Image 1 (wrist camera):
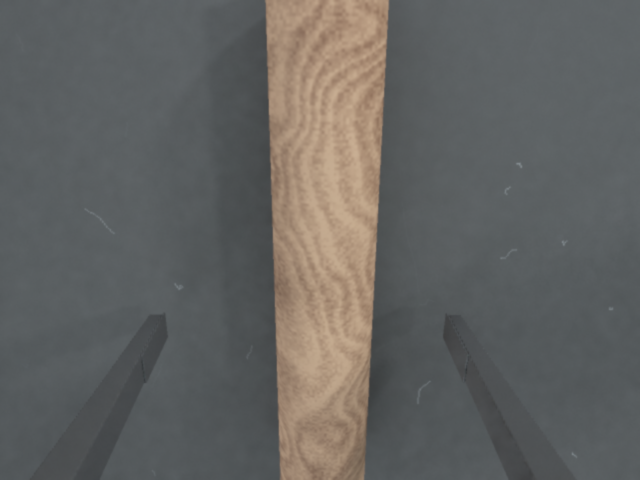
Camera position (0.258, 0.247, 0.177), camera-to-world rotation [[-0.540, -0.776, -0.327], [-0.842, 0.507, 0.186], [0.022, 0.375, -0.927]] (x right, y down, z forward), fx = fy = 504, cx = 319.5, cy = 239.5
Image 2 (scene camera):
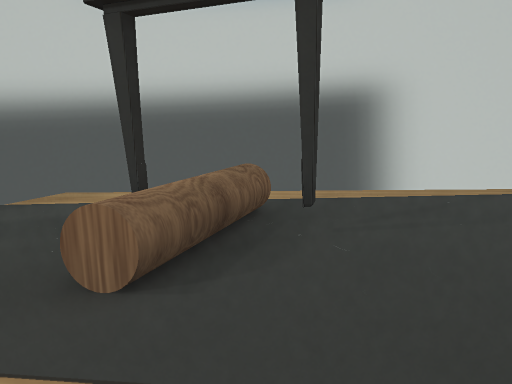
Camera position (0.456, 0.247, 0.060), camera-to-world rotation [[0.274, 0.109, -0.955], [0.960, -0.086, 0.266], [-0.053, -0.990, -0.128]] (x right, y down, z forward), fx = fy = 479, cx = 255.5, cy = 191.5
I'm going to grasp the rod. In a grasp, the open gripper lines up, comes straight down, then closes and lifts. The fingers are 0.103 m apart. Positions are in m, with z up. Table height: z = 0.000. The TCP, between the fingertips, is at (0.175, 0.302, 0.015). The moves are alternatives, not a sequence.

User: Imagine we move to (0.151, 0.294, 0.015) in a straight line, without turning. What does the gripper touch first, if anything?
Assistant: Nothing

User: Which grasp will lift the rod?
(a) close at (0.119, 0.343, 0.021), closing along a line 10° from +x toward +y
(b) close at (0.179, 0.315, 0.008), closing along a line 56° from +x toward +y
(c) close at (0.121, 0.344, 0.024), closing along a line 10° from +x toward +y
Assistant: (b)

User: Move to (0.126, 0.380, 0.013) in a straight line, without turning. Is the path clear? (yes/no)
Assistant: no

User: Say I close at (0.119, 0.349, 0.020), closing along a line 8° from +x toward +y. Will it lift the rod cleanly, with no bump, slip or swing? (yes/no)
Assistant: no

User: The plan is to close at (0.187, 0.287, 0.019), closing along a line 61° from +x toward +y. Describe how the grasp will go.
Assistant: It's held firmly, and lifts cleanly.

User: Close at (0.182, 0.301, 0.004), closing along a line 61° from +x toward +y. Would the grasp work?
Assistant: Yes
